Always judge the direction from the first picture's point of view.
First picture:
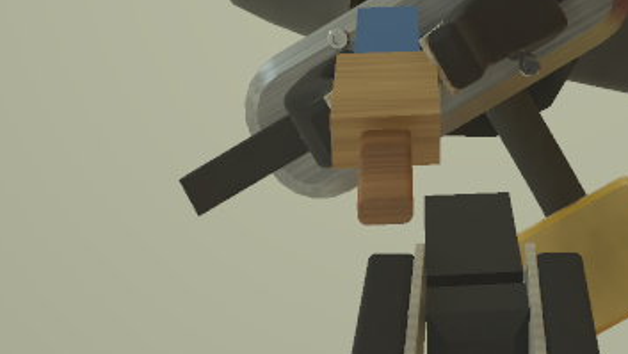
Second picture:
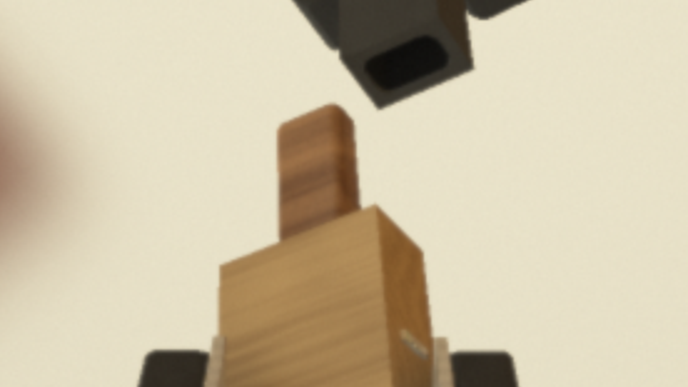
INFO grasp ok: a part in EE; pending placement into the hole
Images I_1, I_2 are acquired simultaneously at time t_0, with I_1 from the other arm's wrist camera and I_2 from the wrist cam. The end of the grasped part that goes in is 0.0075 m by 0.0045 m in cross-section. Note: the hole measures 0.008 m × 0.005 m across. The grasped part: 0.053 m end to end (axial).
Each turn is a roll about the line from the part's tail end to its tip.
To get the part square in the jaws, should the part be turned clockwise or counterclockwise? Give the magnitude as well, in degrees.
31° counterclockwise
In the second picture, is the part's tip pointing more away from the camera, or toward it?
Away
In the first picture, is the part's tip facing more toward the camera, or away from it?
Toward
